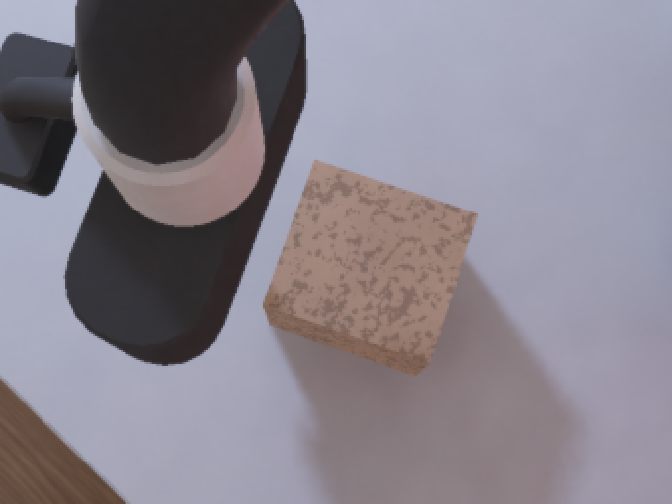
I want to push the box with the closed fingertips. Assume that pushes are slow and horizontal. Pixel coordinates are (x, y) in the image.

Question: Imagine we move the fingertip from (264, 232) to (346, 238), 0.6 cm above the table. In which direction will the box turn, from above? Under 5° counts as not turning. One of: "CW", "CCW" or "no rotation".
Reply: CW

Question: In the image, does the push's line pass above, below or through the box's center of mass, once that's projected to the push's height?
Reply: Above it

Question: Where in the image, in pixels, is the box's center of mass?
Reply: (367, 273)

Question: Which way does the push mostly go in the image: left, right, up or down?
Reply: right
